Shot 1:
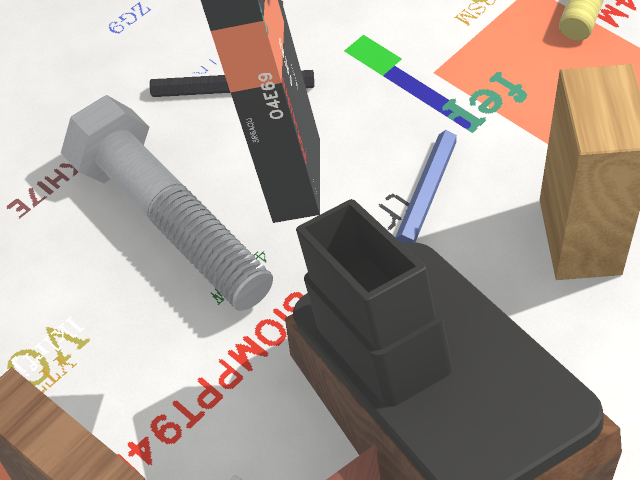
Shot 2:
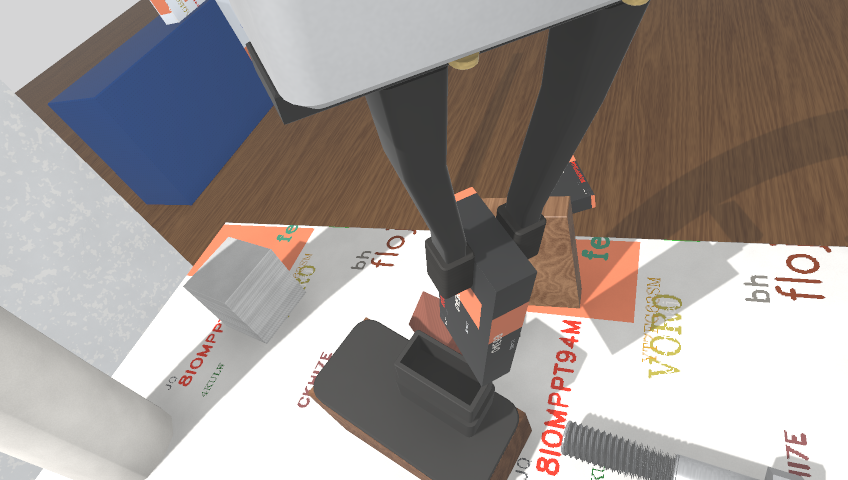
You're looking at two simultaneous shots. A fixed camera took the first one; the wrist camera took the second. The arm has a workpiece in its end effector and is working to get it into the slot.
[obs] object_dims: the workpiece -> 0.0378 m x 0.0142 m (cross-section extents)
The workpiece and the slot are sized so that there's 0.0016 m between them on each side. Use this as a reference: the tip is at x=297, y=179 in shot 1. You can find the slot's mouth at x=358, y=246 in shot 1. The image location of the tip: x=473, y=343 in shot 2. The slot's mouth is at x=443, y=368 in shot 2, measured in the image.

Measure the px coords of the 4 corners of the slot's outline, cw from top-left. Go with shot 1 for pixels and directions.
x=304, y=227, x=349, y=204, x=416, y=266, x=368, y=292
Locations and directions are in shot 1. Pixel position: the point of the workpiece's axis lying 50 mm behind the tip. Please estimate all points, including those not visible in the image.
x=255, y=41
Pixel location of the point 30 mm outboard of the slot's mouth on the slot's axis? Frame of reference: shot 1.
x=340, y=171
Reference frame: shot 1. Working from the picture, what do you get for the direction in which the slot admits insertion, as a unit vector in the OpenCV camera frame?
[0.20, 0.75, 0.63]
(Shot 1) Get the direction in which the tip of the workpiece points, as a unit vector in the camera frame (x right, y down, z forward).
[0.21, 0.74, 0.64]
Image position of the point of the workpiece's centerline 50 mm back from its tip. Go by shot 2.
x=478, y=290
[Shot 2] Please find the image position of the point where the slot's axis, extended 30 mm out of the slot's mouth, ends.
x=441, y=346
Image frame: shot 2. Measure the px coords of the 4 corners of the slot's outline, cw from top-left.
x=418, y=334, x=487, y=375, x=470, y=405, x=399, y=362
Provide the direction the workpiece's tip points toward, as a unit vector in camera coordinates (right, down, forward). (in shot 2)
[0.04, 0.56, 0.83]
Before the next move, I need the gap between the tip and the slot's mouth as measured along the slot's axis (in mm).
26.2 mm
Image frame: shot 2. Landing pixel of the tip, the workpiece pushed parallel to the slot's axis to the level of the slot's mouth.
x=472, y=363
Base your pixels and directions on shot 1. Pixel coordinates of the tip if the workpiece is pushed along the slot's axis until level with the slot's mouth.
x=314, y=243
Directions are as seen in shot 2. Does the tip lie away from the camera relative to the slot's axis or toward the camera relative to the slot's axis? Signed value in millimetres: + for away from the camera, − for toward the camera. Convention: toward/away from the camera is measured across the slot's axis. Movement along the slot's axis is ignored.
2.9
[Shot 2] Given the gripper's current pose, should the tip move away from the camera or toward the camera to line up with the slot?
toward
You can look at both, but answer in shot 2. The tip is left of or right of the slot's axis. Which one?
right
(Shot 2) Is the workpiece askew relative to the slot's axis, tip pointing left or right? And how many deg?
left, 1 deg
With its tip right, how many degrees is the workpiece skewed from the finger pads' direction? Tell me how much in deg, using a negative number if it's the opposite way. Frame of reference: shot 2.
0
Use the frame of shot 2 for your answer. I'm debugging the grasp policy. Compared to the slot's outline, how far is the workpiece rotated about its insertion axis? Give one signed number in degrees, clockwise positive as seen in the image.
29°
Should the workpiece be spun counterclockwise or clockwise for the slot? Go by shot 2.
Counterclockwise
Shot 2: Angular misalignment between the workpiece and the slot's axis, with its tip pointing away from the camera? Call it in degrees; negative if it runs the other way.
-1
